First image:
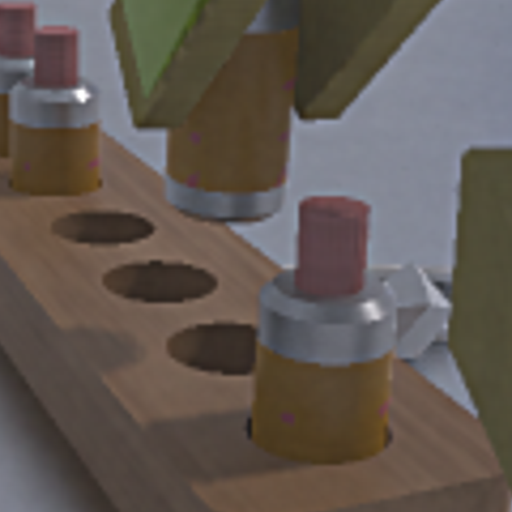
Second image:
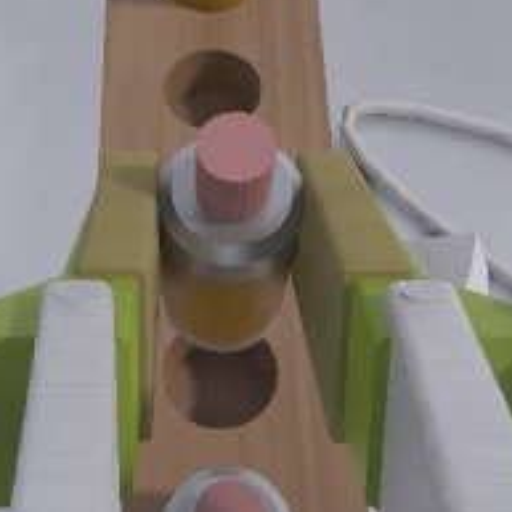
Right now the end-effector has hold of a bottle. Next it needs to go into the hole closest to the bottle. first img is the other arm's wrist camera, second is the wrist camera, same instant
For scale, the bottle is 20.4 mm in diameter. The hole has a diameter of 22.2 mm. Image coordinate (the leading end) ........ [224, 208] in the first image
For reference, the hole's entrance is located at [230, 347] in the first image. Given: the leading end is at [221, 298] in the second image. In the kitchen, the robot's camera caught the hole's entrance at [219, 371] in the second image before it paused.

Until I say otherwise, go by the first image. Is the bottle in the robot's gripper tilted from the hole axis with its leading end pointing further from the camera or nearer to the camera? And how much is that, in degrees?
1° further
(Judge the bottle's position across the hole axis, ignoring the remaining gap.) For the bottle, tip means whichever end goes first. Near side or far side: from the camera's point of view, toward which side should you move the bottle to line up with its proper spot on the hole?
Near side
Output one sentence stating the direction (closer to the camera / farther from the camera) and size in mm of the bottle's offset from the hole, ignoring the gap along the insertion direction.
The bottle is 4.7 mm farther from the camera.
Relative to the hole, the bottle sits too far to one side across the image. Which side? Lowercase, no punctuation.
left
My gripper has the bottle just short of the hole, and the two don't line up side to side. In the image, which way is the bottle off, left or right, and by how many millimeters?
Left, 2.1 mm
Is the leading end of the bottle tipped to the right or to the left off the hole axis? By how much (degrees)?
1° left
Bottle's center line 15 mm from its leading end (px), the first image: [229, 122]
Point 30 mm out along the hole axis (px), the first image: [238, 179]
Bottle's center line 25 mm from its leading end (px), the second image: [227, 238]
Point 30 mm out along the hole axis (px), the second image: [223, 312]
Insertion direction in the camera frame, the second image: [0.02, 0.51, 0.86]
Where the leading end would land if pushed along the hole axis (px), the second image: [219, 345]
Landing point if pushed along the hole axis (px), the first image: [218, 336]
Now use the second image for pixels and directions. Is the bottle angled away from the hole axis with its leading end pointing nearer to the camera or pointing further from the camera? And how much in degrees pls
2° further
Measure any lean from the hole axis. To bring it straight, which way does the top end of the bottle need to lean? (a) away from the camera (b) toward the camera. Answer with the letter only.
a
